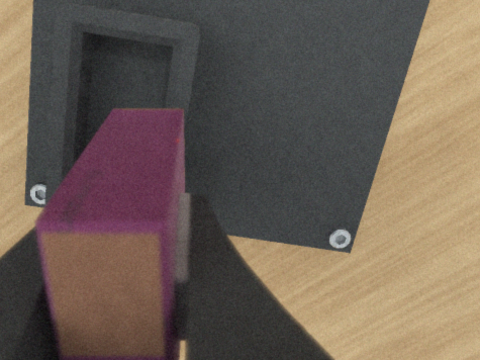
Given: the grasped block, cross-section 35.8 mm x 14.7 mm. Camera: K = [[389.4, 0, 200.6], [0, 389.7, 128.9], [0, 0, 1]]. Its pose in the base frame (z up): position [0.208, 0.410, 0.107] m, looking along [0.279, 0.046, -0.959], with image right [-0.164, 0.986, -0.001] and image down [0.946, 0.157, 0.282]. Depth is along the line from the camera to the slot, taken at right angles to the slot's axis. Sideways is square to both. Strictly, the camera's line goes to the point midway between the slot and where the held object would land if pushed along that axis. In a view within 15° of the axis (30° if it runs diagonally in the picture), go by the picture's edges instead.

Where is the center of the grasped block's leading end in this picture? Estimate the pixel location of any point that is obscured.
(152, 182)
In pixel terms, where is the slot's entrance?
(117, 128)
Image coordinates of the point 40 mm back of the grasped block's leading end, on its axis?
(116, 329)
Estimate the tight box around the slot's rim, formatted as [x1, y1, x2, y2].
[67, 32, 172, 213]
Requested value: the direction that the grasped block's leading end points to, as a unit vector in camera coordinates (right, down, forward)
[0.00, -0.36, 0.93]
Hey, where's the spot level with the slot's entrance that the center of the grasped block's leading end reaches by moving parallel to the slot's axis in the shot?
(156, 170)
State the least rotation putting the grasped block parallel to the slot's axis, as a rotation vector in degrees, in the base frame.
[1, -4, 0]
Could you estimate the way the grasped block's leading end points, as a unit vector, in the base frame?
[-0.08, -0.01, -1.00]
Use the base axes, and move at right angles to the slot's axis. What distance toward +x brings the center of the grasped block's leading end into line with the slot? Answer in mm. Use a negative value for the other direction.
-9.0
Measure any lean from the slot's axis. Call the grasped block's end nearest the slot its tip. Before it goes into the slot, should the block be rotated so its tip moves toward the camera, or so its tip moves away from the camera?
It should be rotated so its tip moves away from the camera.
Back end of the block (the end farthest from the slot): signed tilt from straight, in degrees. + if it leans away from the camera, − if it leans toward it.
4.0°
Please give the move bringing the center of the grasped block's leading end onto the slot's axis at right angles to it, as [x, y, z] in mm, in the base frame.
[-9.0, -10.6, 0.0]
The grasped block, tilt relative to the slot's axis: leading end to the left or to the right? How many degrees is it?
Left, 1.9 deg
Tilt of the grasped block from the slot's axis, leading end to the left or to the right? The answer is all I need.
Left
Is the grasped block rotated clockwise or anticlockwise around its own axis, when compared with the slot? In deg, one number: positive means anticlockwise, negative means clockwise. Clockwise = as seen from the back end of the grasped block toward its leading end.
+9.4
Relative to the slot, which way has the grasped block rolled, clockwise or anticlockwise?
Anticlockwise
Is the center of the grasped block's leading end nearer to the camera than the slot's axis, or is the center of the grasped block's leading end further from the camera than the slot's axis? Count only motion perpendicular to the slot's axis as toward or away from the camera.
Further
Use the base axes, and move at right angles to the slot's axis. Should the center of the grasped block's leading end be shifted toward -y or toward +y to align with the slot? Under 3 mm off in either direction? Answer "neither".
-y
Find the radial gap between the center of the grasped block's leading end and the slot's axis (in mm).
13.9 mm
